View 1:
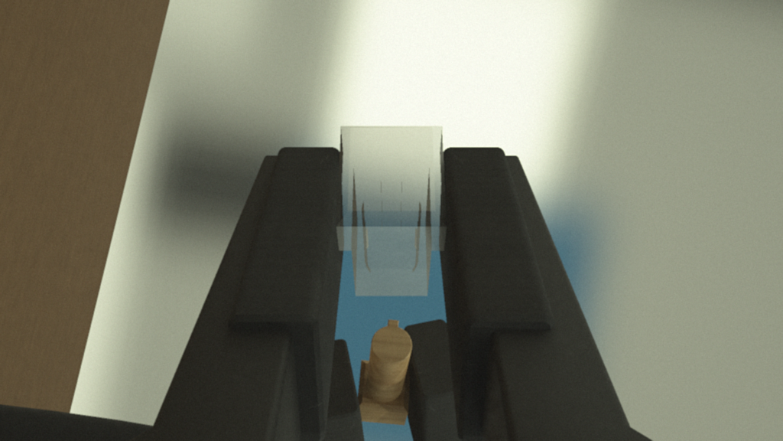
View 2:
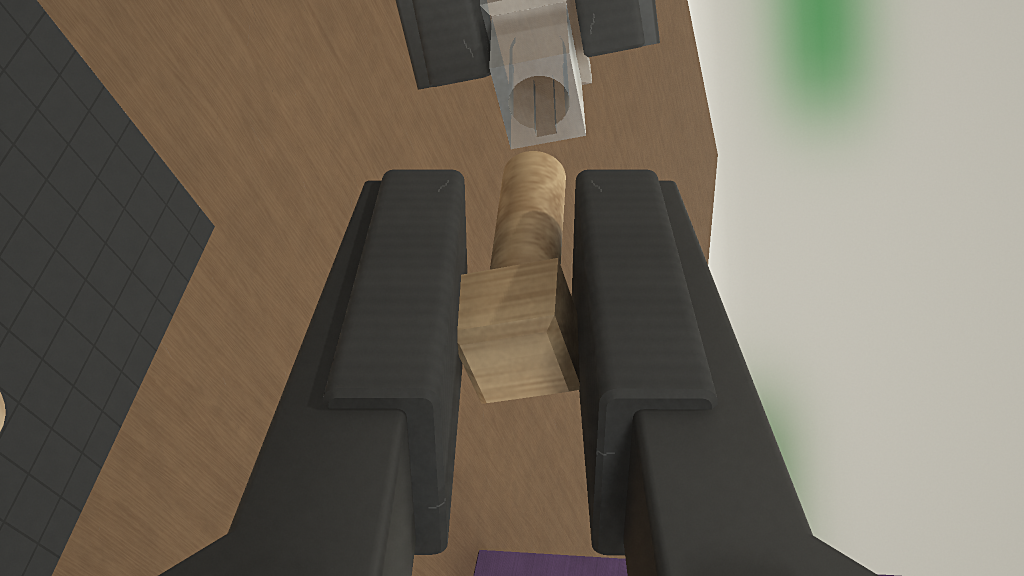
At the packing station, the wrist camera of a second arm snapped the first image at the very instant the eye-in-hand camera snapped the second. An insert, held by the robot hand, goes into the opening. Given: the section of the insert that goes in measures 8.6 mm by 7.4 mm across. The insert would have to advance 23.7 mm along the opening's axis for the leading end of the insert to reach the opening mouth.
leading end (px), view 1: (391, 344)
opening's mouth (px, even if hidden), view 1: (391, 257)
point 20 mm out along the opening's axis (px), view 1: (391, 312)
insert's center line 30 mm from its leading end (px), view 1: (381, 399)
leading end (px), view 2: (534, 176)
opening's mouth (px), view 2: (539, 102)
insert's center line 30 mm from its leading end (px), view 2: (515, 362)
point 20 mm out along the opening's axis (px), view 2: (541, 188)
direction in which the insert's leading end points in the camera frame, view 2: [0.08, -0.68, 0.73]
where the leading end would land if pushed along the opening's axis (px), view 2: (532, 74)
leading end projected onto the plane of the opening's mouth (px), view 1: (391, 283)

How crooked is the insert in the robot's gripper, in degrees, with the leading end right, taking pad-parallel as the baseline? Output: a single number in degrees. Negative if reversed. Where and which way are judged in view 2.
4

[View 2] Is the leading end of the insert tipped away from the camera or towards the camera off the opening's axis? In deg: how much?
towards, 1°

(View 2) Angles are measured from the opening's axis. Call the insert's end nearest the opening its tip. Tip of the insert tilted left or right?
Right

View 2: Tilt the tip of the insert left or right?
Left

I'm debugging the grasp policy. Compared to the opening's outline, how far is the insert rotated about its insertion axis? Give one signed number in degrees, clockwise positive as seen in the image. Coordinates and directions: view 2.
-4°

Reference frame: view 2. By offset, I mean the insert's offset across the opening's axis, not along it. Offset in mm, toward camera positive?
4.5 mm

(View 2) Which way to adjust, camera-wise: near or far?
Far.
